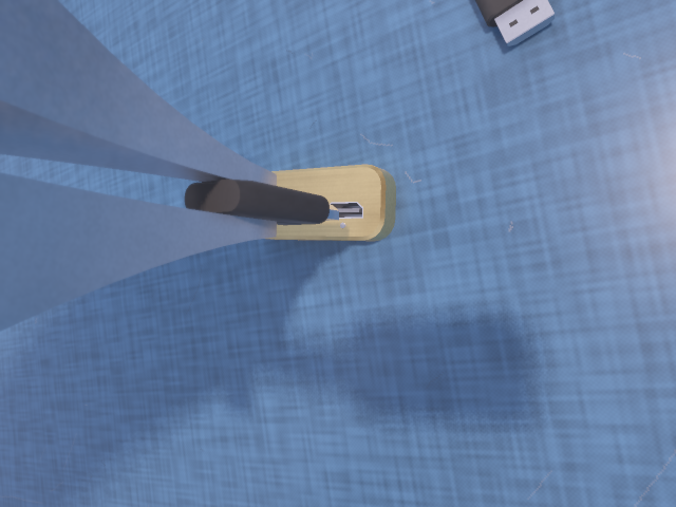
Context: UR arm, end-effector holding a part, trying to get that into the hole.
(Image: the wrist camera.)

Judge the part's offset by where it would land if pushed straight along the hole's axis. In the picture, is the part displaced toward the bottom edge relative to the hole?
Yes
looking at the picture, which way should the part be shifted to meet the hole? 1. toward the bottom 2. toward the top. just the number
2
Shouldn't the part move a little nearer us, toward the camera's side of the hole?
No
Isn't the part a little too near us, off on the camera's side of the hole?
Yes
